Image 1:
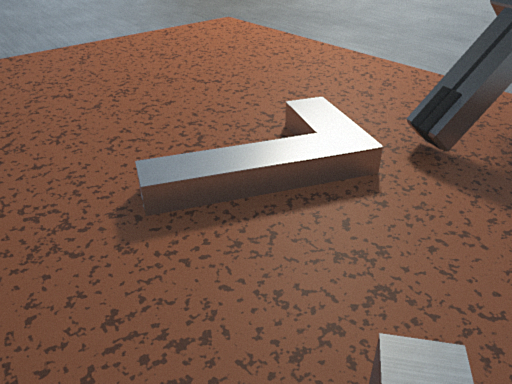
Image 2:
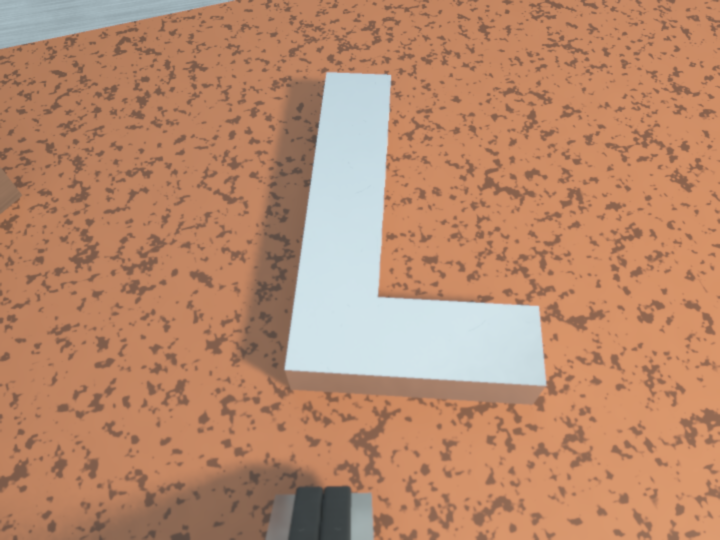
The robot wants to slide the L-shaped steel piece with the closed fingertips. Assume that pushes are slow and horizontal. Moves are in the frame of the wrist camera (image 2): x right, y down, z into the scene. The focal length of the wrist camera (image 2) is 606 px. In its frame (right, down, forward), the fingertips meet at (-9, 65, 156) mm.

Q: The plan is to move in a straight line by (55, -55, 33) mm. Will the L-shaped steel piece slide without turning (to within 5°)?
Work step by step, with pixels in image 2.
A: The push goes from (324, 520) to (507, 299).
In image 2, it goes mostly up.
The center of mass is at (374, 249).
The push's line passes right of the center of mass.
Pushing up, right of the center of mass, turns it counterclockwise.
Answer: No
